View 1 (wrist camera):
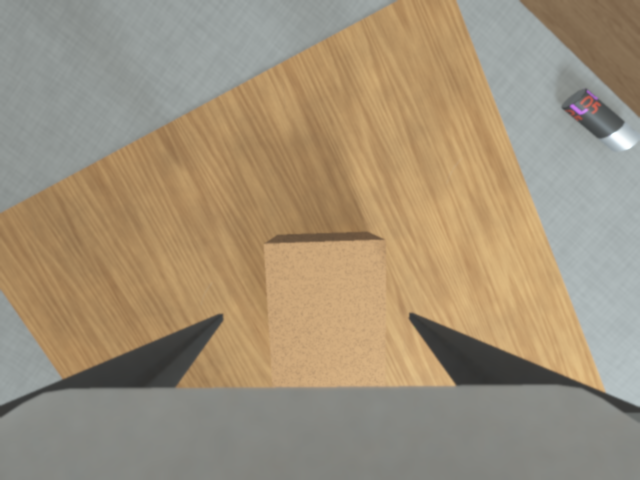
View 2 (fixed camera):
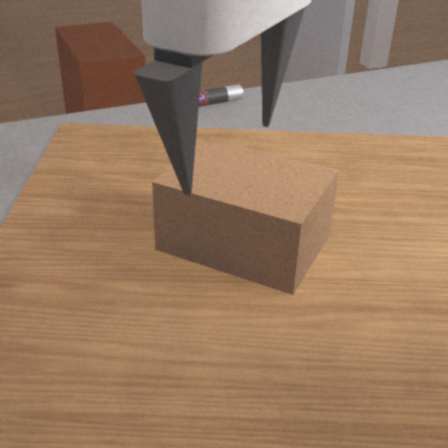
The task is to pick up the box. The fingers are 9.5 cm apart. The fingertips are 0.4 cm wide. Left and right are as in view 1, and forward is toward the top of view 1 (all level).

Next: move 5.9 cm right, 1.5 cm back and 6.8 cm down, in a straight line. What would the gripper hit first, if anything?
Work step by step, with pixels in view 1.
Path of the gripper's tip: (316, 316) to (391, 296)
Height above the table: 6.2 cm to -0.7 cm
After 3.1 cm, a finger hits the box at (267, 311).
Answer: The box

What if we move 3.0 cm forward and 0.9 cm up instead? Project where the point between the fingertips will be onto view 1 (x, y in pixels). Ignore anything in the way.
(316, 262)

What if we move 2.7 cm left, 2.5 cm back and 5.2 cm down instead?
(279, 318)

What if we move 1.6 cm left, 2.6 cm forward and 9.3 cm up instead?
(194, 430)

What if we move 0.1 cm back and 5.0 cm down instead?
(316, 288)

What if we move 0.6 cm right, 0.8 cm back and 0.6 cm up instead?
(329, 335)

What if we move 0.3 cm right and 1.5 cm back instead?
(321, 344)

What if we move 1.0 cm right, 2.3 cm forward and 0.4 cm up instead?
(336, 274)
